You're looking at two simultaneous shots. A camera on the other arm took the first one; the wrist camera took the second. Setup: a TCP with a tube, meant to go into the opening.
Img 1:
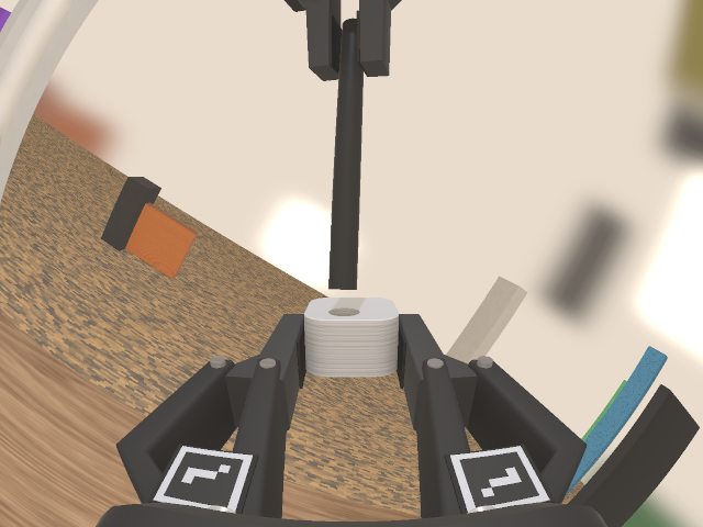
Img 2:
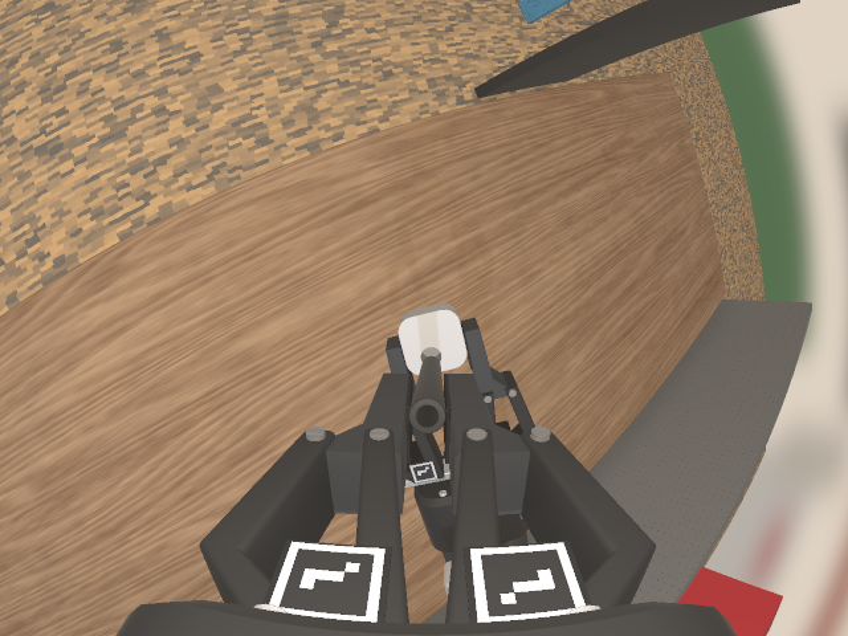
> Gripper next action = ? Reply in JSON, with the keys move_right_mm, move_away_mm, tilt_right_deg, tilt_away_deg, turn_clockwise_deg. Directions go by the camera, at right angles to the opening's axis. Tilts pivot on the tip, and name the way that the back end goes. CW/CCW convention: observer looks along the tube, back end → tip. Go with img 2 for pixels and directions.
{"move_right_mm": 0.0, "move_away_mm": -2.0, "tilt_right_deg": 1, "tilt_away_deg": 12, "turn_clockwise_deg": 0}
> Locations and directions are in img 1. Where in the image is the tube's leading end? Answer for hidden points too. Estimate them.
[342, 289]
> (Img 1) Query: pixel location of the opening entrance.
[344, 312]
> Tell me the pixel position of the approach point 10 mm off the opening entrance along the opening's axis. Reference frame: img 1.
[343, 285]
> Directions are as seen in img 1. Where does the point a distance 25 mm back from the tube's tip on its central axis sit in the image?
[345, 219]
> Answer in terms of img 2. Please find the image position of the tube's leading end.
[431, 365]
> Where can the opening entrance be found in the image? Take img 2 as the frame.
[431, 356]
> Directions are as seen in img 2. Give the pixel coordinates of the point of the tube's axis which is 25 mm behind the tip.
[430, 371]
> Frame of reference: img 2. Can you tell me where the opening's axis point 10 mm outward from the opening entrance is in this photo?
[431, 362]
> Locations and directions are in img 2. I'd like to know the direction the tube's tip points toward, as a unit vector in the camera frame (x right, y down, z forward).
[0.03, -0.01, 1.00]
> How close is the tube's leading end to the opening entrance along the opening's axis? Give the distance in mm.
8.8 mm
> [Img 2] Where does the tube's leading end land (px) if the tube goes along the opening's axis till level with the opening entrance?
[431, 360]
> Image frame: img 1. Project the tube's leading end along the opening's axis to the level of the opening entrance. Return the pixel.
[342, 313]
